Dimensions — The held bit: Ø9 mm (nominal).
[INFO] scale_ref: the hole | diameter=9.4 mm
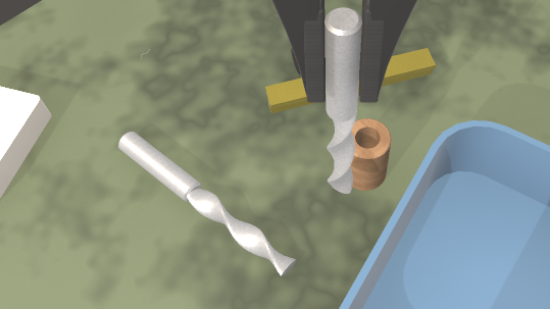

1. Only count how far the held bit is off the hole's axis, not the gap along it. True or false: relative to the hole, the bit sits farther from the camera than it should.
False
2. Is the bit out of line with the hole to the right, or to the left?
left
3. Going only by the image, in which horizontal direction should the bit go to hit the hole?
Rightward
